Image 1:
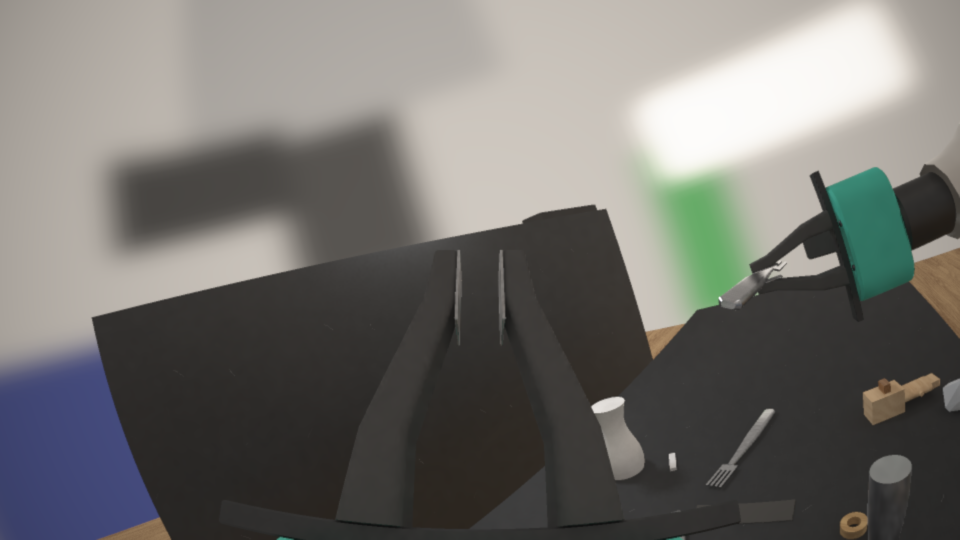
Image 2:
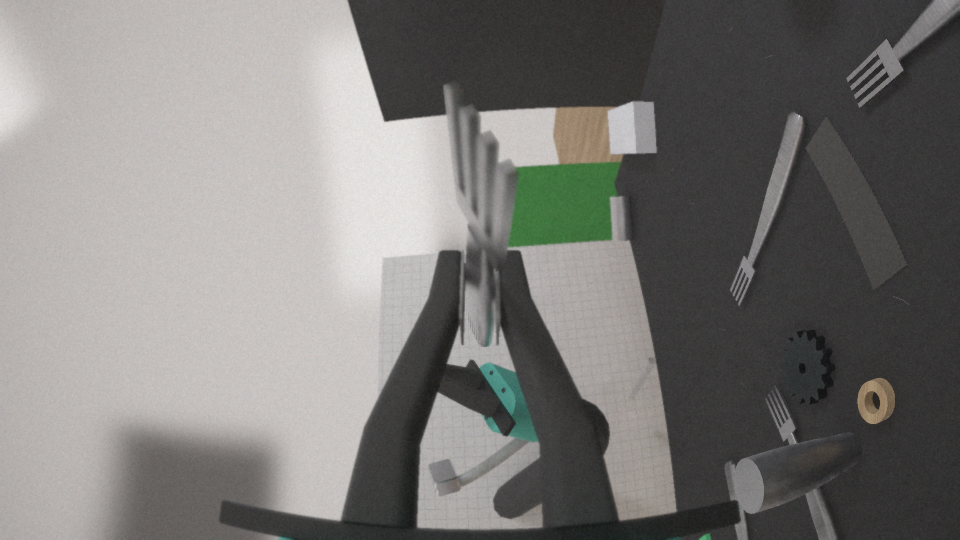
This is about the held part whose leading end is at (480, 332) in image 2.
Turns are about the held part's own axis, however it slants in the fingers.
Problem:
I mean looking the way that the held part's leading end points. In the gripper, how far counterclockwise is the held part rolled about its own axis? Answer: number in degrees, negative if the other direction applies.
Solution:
+28
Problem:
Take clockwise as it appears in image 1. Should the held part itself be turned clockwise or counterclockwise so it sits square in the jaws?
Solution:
counterclockwise
